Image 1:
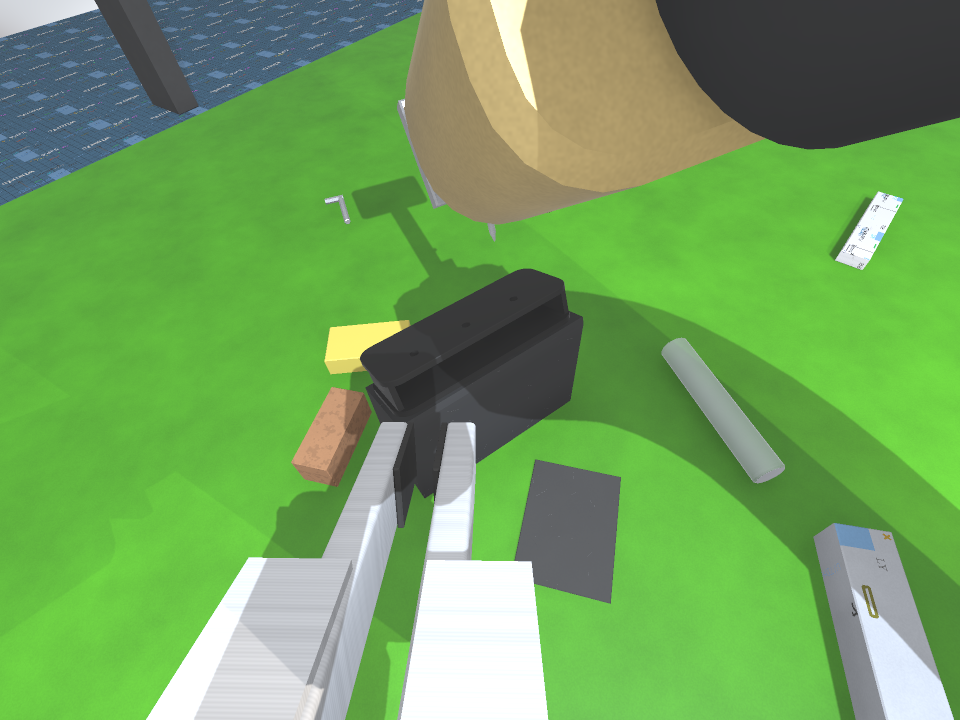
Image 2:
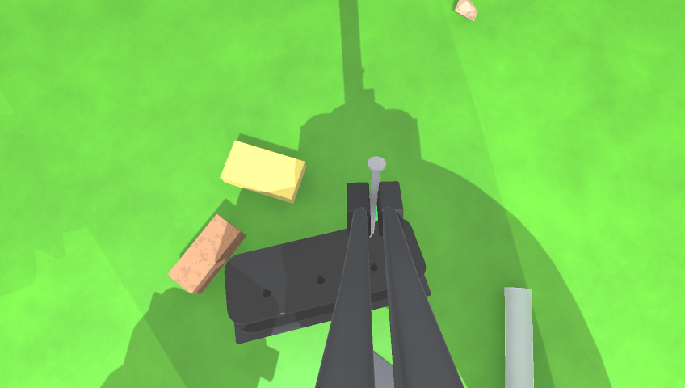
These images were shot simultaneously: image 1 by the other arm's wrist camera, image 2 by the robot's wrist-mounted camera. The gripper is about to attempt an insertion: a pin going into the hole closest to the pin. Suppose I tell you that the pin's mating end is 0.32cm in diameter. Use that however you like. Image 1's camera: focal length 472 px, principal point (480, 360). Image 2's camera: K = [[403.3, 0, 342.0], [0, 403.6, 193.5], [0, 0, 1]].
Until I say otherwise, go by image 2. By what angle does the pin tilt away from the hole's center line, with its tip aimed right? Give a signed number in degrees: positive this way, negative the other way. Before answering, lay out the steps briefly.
Tip at (370, 237)
50 mm back along its center line: (376, 168)
If it were straight, that would be at (370, 178)
The difference has a component of 5.9 px right
At about 2.56 px/mm, that's 5.9 / 2.56 = 2.3 mm
Its tail end leans asin(2.3 / 50) = 3° that way, so its tip points left
Final answer: -3
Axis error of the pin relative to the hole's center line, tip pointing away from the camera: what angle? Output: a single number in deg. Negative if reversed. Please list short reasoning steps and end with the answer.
If it were straight, the pin would be seen about 27° from end-on
It's seen about 33° from end-on
Its tail end leans 33 - 27 = 6° away from the camera, so its tip points towards the camera
Final answer: -6
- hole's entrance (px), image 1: (513, 298)
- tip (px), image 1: (494, 241)
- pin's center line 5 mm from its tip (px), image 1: (492, 231)
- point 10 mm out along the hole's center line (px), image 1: (509, 281)
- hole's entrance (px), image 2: (373, 266)
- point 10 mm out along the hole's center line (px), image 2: (373, 259)
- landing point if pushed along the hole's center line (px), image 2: (370, 263)
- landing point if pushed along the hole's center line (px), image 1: (508, 298)
